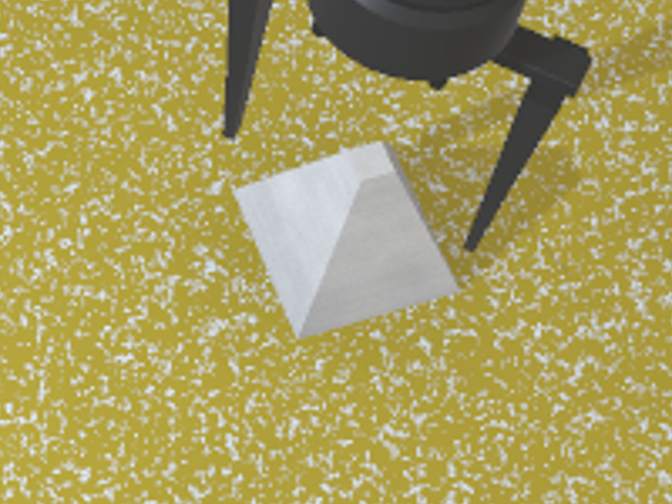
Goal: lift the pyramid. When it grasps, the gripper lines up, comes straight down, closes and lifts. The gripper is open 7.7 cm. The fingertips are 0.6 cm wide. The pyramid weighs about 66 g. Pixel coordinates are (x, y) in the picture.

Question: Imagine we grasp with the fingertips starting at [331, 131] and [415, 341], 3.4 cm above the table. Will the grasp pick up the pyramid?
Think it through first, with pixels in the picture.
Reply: Way in: clear.
The fingers overlap it by 2.0 cm from their tips.
Width at the pads: 2.8 cm
Once gripped, the pads press on it about 25° from head-on.
Weight: about 66 g
Center of mass: [353, 216], 0.2 cm horizontally from the middle of where it's gripped
The pads can hold that.
Answer: Yes
